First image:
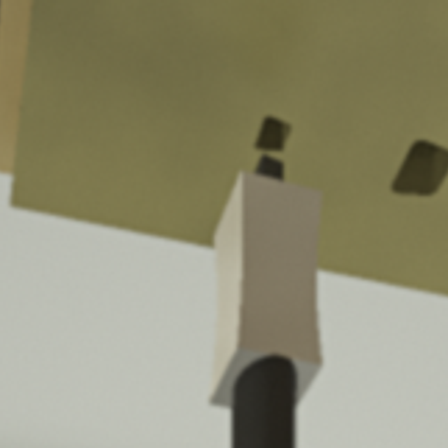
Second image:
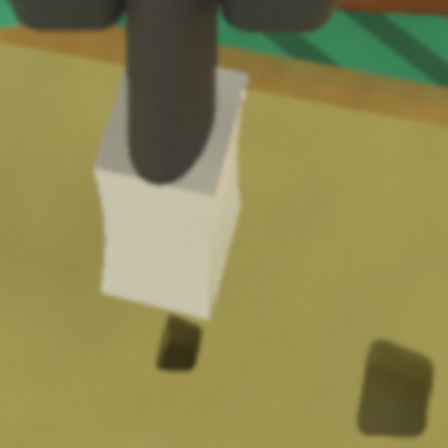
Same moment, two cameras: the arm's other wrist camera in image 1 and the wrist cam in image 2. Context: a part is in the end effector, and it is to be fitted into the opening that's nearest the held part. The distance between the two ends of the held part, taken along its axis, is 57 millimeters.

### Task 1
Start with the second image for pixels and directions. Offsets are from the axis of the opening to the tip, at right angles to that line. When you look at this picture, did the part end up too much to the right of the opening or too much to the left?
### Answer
left
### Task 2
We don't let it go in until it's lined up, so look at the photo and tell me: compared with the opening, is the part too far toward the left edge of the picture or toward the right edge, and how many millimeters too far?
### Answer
Toward the left edge, 0.7 mm
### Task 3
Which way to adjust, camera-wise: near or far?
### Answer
Near.
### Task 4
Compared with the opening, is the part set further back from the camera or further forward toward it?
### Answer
Further back
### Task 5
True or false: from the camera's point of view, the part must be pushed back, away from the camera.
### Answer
False
